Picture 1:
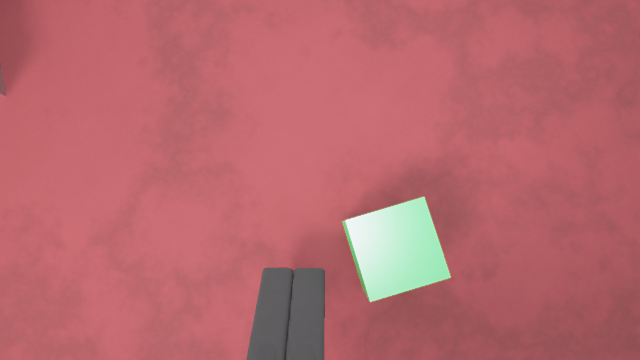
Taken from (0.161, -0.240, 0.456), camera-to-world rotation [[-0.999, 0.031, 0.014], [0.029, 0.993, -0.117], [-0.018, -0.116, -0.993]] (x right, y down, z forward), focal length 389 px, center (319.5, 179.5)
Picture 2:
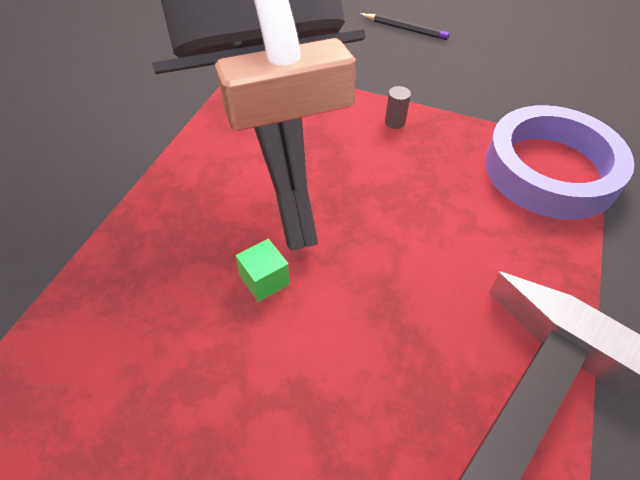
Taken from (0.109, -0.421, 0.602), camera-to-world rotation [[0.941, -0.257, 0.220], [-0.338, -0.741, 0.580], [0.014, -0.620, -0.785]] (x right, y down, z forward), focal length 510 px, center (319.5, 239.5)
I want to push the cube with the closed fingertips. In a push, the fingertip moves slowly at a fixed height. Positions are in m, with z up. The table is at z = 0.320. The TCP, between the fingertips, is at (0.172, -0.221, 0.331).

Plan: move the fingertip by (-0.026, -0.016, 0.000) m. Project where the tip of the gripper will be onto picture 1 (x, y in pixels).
(376, 231)

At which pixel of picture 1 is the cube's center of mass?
(390, 246)

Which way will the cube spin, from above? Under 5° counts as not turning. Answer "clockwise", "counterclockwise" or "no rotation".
clockwise
